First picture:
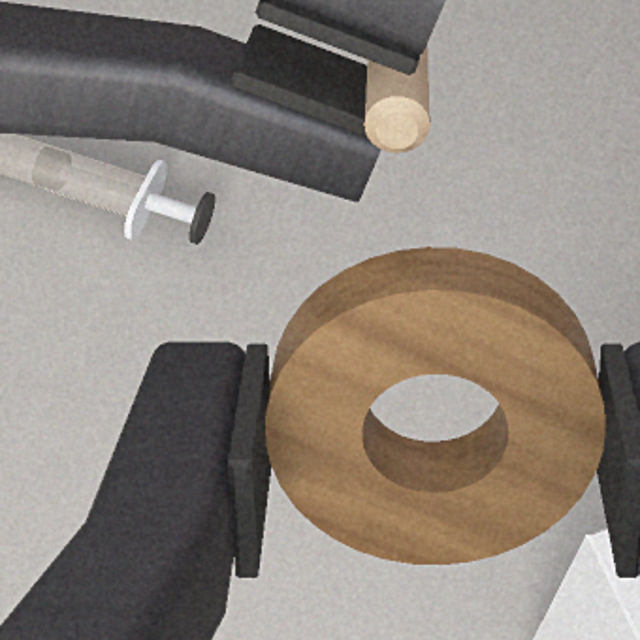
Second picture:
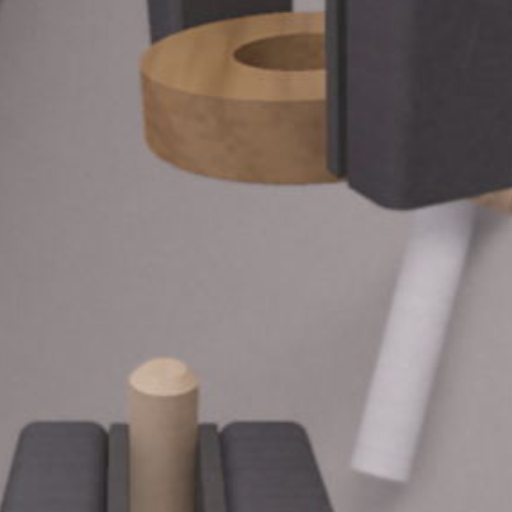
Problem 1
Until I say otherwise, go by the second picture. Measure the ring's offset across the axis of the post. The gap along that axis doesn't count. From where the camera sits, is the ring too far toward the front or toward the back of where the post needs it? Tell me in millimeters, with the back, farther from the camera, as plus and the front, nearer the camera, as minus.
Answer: +9.9 mm
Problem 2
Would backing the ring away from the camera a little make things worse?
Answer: Yes
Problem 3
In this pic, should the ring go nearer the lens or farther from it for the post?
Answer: Nearer
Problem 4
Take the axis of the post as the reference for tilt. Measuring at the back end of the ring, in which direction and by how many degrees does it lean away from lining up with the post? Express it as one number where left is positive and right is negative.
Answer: +4°
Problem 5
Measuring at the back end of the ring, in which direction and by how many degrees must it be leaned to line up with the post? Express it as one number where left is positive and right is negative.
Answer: -4°
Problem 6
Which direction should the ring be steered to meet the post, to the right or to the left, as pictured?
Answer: It should be steered to the left.
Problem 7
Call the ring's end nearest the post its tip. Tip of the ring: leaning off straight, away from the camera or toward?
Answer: Away
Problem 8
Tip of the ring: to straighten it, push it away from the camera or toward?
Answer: Toward
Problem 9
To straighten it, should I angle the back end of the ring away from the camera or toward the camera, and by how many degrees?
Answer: Away from the camera, 2 degrees
